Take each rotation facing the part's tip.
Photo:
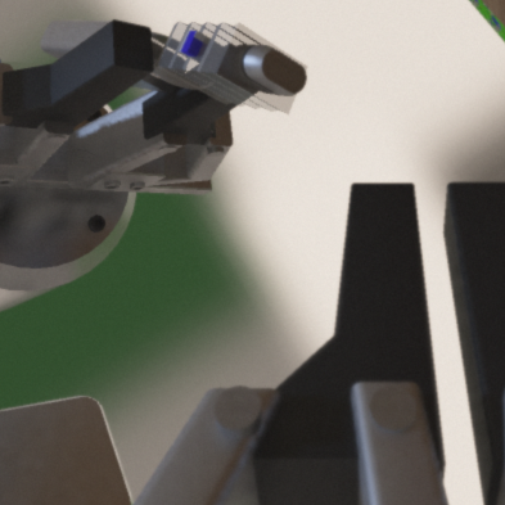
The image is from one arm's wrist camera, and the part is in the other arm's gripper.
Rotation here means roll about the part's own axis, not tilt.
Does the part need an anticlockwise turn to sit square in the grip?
yes
